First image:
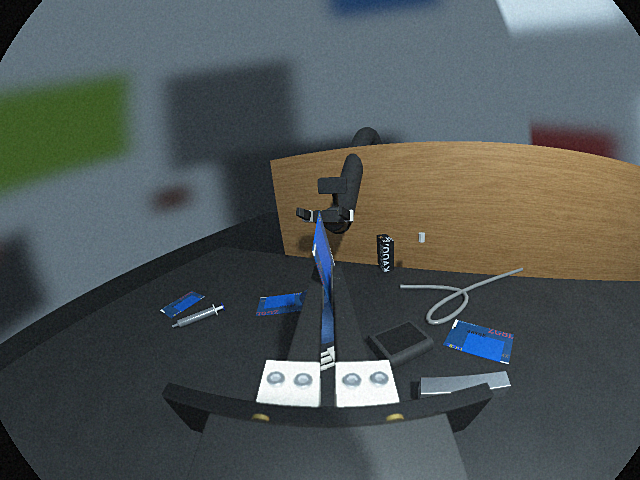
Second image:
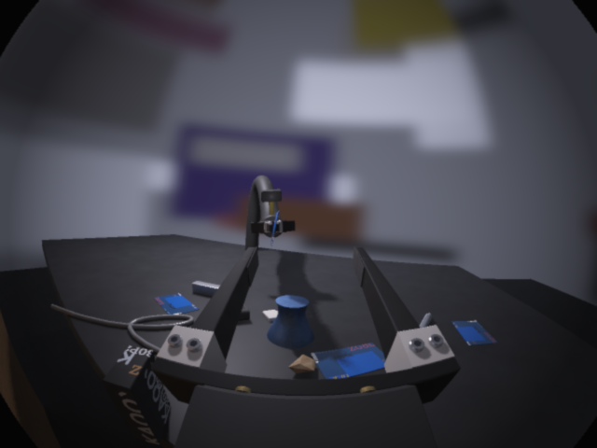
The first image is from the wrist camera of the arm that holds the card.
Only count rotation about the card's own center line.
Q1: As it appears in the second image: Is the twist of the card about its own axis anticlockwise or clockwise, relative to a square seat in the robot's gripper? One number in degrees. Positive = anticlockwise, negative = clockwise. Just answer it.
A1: -15

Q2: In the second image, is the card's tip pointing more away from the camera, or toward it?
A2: Toward
